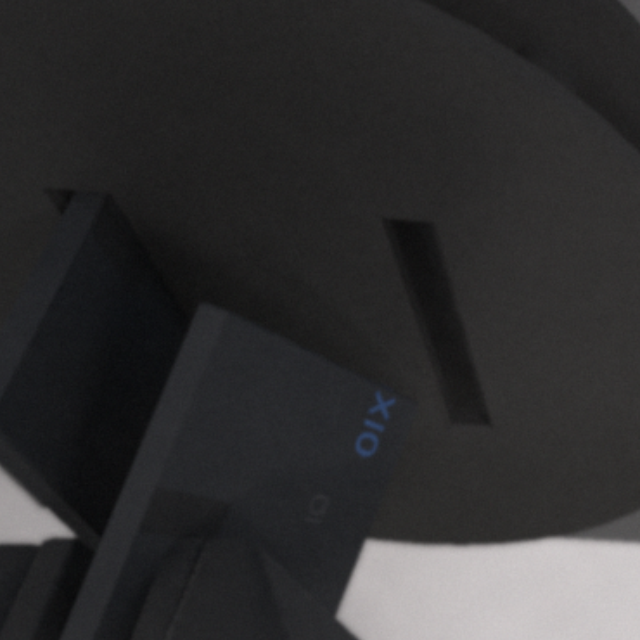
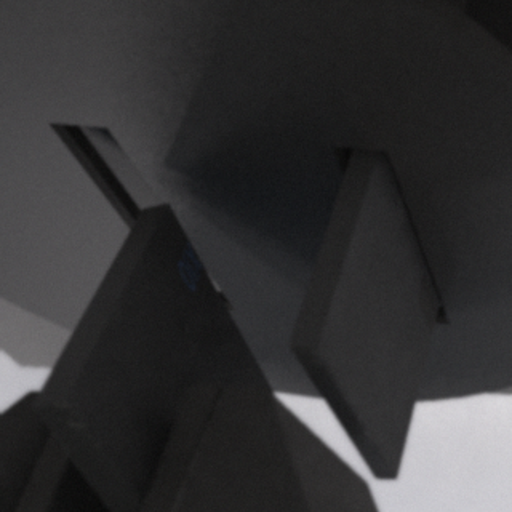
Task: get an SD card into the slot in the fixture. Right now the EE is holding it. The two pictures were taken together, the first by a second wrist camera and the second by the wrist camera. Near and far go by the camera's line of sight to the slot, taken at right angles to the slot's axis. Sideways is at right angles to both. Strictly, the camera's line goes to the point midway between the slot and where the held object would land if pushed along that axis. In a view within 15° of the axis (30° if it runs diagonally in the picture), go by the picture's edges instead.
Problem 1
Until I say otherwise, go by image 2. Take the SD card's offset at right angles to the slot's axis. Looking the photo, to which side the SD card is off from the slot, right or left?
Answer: Right
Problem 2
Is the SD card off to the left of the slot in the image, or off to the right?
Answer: It's off to the right.
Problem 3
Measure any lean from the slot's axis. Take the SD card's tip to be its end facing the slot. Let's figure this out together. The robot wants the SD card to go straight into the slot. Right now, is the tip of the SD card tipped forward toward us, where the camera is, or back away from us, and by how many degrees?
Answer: Back away from us, 32 degrees.
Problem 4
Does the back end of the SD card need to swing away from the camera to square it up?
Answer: Yes
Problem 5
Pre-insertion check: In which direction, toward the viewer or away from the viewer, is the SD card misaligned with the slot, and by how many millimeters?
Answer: Away from the viewer, 0.7 mm
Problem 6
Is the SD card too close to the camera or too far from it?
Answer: Too far
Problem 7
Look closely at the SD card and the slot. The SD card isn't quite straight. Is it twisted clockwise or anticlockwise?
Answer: anticlockwise
